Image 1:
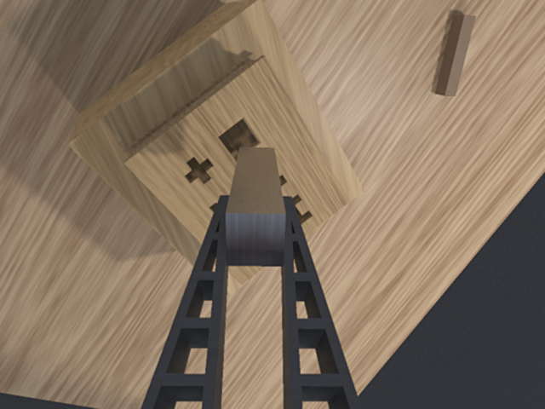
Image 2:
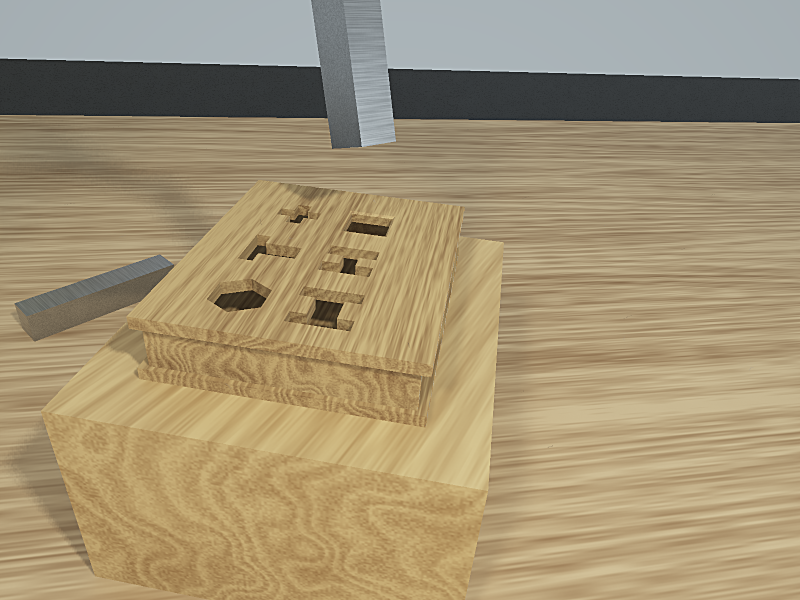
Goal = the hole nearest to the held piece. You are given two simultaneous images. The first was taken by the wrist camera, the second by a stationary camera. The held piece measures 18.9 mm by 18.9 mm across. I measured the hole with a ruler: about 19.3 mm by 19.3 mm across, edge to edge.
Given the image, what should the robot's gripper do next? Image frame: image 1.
Tilt the held piece's tail end 18° right and 5° down in the image, pivoting on its tip. Twist it 35° counterclockwise, as seen from its tail end. Shift the held piece 1 mm right and 4 mm up in the image. Then slide it straight in.
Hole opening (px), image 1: (239, 139)
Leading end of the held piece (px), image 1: (256, 164)
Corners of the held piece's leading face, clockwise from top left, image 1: (239, 146), (274, 147), (273, 180), (239, 180)
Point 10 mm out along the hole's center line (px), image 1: (243, 144)
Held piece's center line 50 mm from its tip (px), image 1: (256, 193)
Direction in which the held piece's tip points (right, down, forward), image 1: [-0.03, -0.36, 0.93]
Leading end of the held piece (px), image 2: (363, 145)
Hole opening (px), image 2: (367, 223)
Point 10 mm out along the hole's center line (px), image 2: (368, 202)
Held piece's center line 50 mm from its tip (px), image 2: (347, 14)
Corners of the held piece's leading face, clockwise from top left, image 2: (332, 148), (365, 143), (395, 141), (361, 147)
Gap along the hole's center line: 37 mm
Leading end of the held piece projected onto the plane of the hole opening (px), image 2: (361, 225)
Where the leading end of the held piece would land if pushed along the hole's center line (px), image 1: (238, 145)
